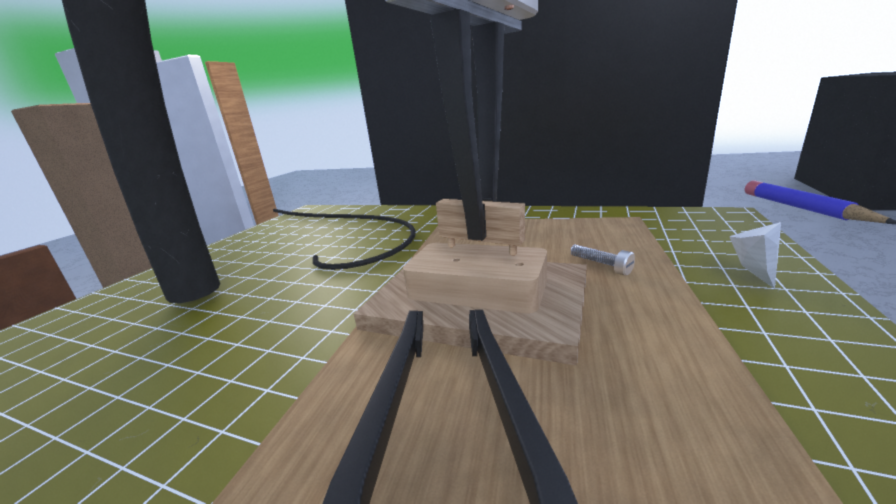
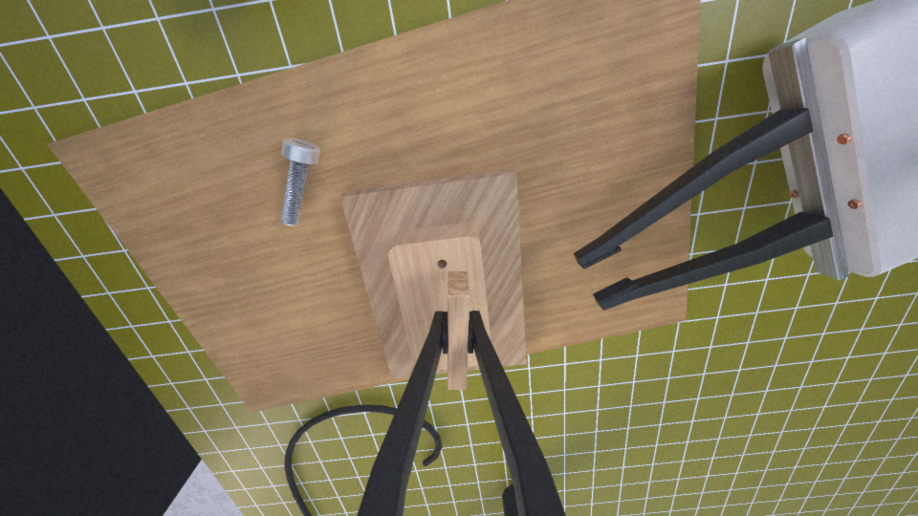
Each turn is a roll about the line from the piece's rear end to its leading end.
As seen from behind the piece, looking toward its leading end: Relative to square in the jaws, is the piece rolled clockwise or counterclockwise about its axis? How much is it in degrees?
1.0 degrees clockwise
